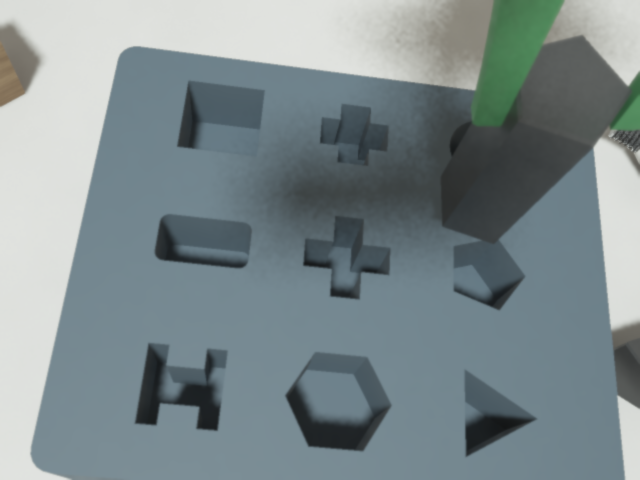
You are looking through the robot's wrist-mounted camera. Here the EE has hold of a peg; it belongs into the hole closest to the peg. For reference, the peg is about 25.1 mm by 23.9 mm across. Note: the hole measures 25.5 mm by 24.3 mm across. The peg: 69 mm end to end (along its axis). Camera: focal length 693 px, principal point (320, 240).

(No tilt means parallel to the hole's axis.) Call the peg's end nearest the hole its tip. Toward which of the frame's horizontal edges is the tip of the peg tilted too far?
Toward the top edge

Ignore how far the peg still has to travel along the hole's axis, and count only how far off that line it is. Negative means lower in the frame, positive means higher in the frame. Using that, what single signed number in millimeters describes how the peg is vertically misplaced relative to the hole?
+10.9 mm

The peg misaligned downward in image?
No

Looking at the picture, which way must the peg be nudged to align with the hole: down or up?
Down

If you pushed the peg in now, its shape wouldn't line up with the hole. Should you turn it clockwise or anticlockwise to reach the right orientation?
Turn it clockwise.

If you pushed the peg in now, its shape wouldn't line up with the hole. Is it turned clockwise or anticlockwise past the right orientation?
It's turned anticlockwise past it.

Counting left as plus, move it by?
-11.4 mm

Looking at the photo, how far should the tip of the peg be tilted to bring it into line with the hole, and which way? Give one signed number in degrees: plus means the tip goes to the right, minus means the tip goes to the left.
-4°

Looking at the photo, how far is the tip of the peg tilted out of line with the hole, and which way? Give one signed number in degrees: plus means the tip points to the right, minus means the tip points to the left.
4°

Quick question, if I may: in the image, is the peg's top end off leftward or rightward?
It is off 4° leftward.
